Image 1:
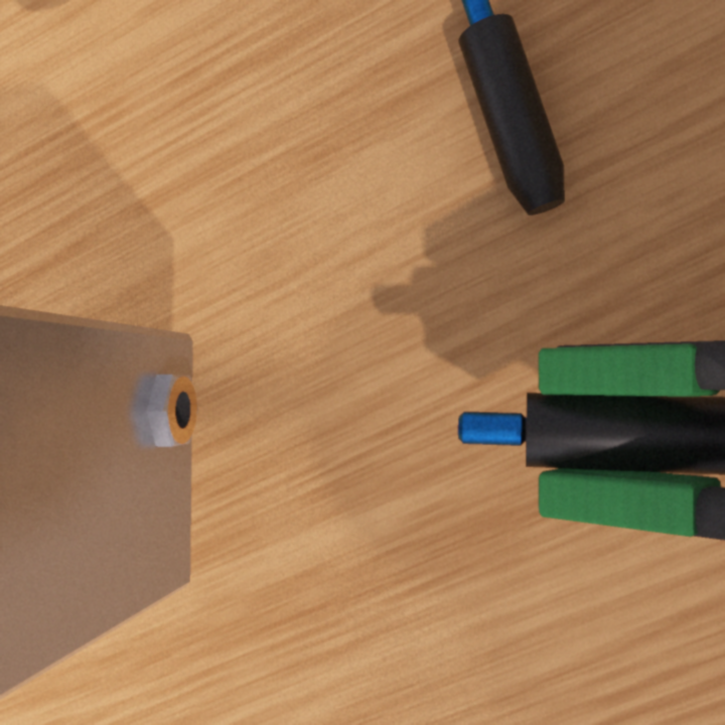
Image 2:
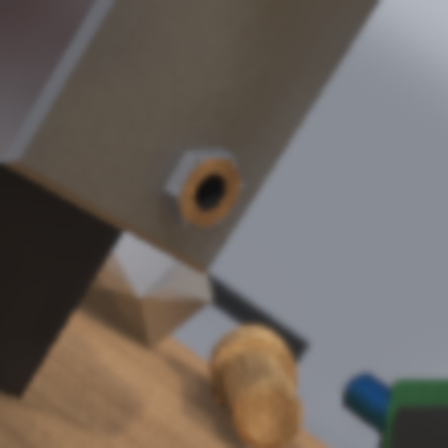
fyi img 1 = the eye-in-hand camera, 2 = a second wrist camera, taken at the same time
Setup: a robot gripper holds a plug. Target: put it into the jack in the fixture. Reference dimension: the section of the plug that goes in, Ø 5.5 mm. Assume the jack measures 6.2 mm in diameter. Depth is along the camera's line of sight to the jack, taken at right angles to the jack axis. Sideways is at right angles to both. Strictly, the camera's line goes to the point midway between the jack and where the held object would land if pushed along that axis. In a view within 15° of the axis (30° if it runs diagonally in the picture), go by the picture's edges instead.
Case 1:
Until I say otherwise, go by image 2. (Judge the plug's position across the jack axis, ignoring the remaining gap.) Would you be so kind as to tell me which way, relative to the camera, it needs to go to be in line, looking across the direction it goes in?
Away from the camera

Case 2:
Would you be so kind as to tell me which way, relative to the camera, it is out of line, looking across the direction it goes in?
Toward the camera

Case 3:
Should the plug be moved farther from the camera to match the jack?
Yes

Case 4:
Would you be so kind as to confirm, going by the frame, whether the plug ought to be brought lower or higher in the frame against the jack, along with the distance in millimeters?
Higher, 11.1 mm
